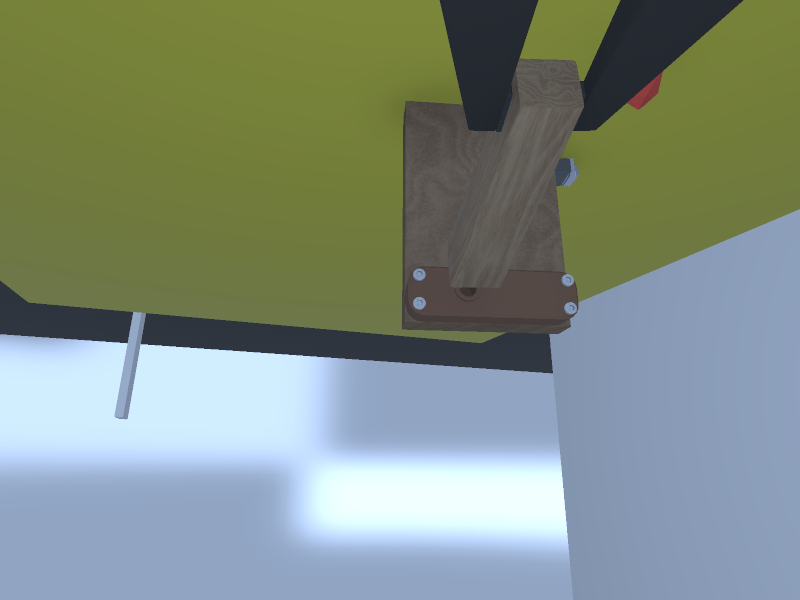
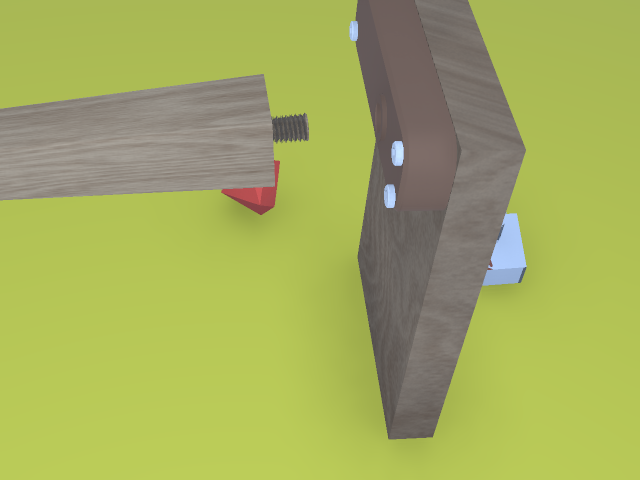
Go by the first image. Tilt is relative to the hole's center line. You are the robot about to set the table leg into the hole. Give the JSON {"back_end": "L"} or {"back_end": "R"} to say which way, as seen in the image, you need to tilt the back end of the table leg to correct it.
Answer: {"back_end": "R"}
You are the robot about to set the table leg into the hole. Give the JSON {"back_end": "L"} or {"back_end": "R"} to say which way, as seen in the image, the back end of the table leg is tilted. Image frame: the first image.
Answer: {"back_end": "L"}
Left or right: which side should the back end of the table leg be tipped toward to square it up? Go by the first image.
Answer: Right
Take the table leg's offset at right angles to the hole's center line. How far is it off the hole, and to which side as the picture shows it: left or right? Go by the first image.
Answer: 3.8 mm to the left
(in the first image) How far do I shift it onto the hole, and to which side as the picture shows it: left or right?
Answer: 3.8 mm to the right
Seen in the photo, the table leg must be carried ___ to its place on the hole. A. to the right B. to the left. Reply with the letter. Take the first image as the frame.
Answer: A
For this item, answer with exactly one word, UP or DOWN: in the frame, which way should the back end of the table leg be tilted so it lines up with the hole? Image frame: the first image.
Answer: DOWN
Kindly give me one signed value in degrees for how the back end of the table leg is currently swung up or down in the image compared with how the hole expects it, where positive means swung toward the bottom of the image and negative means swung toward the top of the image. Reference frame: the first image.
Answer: -3.9°
